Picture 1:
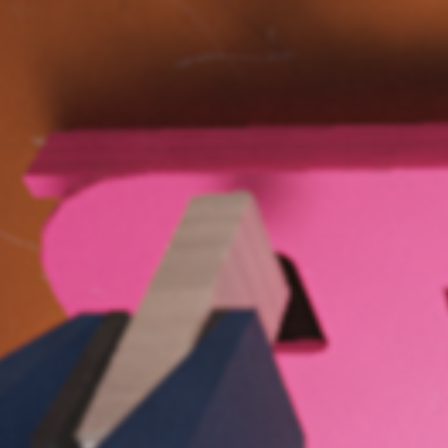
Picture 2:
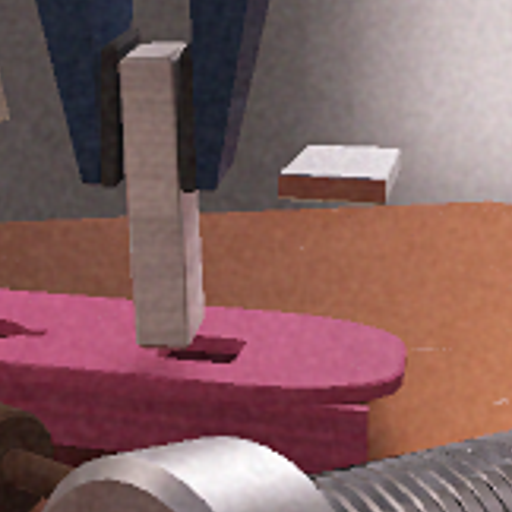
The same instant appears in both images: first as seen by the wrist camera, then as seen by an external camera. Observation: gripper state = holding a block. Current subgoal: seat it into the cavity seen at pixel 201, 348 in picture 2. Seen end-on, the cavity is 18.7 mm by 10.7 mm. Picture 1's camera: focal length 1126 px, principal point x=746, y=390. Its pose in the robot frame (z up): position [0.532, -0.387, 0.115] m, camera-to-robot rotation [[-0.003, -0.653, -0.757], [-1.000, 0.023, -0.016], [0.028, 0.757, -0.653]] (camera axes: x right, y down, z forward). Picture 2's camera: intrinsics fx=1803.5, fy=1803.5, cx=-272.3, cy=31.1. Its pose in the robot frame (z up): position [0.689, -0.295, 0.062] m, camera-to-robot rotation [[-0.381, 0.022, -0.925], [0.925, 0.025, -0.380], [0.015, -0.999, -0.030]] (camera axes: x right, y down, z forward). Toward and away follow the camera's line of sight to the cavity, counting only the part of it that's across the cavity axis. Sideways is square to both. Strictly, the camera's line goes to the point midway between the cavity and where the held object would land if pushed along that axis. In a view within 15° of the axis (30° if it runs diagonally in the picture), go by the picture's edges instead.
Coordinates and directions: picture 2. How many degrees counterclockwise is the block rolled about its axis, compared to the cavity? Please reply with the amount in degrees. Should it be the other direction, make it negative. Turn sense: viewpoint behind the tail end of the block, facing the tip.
0
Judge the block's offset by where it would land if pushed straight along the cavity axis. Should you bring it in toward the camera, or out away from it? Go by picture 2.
Out away from it
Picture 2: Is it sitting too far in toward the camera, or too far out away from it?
Too far in toward the camera
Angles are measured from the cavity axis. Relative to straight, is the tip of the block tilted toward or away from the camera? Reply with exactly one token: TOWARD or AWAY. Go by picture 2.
AWAY
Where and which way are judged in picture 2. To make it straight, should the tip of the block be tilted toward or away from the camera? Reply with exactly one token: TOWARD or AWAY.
TOWARD
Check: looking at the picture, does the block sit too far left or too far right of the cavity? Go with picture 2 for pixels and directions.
Too far left
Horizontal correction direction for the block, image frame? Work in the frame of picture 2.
right
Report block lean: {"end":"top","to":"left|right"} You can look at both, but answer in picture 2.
{"end":"top","to":"left"}
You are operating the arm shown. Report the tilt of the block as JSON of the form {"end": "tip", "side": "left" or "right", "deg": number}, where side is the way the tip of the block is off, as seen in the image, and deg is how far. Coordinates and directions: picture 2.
{"end": "tip", "side": "right", "deg": 4}
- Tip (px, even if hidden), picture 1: x=242, y=244
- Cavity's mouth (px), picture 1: x=271, y=304
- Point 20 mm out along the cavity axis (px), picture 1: x=229, y=426
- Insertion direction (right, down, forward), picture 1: [-0.03, -0.76, 0.65]
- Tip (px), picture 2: x=171, y=334
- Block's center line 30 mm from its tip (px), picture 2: x=158, y=113
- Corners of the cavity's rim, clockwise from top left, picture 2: x=173, y=333, x=248, y=339, x=232, y=364, x=152, y=357
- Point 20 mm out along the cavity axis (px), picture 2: x=204, y=206
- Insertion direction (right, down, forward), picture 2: [-0.02, 1.00, 0.03]
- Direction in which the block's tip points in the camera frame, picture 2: [0.08, 0.99, 0.10]
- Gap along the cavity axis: 4.2 mm
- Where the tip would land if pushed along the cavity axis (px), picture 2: x=170, y=366
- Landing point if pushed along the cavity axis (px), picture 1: x=251, y=220
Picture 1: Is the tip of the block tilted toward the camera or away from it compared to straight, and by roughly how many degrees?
Away from the camera, 7°
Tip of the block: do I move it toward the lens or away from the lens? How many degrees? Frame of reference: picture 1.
Toward the lens, 7°
